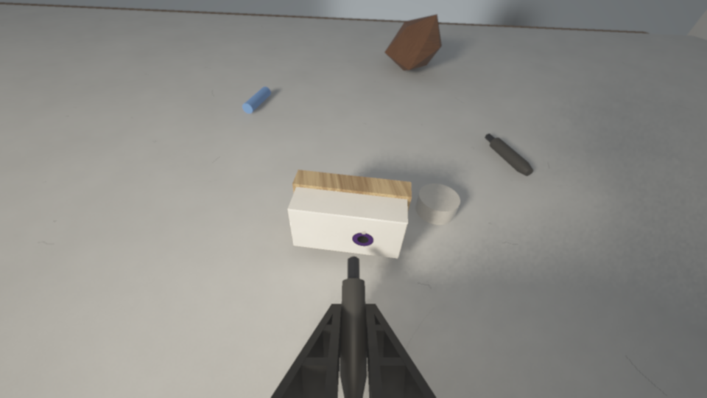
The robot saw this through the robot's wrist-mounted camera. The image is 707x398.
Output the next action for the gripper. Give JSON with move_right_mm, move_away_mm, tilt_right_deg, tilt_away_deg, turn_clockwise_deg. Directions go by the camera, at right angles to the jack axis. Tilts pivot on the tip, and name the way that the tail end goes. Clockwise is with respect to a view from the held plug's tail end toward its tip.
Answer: {"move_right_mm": 3.3, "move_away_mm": 1.6, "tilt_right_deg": -7, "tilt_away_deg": -12, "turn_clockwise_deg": 0}
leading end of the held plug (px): [353, 257]
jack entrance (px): [362, 239]
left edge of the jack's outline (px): [357, 238]
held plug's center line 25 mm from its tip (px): [353, 316]
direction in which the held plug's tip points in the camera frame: [0.00, -0.83, 0.56]
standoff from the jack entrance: 0.0123 m
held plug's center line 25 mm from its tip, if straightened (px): [346, 311]
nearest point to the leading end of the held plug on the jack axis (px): [360, 260]
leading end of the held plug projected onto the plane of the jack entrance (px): [356, 236]
